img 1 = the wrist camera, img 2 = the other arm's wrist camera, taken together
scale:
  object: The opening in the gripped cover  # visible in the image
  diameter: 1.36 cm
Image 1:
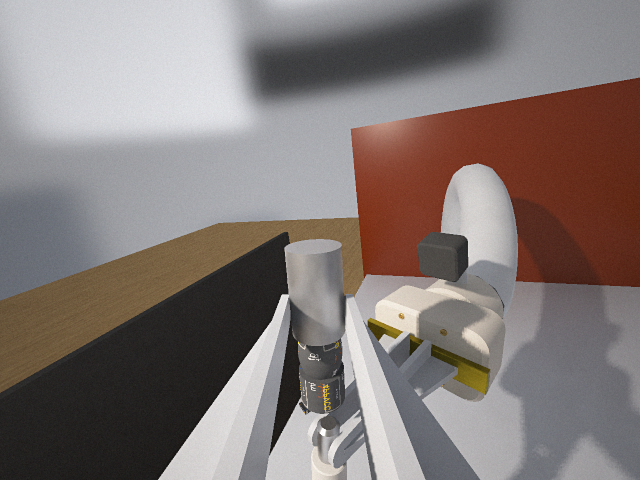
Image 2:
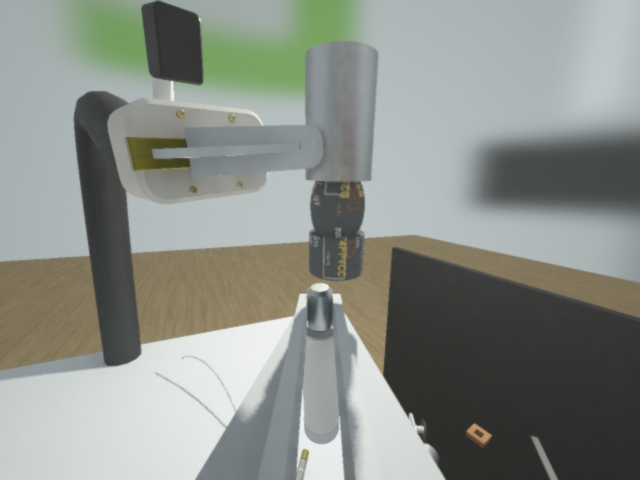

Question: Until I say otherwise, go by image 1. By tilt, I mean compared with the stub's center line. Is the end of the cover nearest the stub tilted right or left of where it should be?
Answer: right
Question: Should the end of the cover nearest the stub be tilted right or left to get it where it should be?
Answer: left
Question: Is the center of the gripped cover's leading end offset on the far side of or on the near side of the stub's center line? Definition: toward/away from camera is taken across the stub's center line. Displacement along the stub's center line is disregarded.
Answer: far side
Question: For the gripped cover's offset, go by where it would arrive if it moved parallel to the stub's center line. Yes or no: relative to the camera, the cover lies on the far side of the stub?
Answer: Yes
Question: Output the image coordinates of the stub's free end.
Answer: (328, 422)
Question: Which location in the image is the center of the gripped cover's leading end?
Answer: (323, 395)
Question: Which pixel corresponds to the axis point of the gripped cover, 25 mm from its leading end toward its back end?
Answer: (320, 356)
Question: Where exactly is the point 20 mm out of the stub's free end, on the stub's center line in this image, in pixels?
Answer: (327, 391)
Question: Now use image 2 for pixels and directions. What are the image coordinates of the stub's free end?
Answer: (319, 287)
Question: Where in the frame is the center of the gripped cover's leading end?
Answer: (335, 270)
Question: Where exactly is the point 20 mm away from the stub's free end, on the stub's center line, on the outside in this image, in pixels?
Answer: (319, 248)
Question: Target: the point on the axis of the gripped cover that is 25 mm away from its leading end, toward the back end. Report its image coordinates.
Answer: (337, 217)
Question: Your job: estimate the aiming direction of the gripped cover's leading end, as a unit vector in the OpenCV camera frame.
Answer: [-0.01, 0.96, 0.26]
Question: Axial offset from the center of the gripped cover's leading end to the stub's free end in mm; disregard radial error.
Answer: 10.1 mm
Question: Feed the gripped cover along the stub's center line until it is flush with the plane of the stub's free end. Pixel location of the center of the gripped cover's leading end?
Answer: (335, 290)
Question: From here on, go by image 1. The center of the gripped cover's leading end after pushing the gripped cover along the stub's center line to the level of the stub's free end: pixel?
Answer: (323, 410)
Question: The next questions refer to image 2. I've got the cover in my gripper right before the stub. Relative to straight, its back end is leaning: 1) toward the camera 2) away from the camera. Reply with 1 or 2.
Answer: 2
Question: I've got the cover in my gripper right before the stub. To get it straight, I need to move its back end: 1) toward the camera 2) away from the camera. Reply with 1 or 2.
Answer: 1
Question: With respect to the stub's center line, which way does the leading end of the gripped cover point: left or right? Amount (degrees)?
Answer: 1 degree left
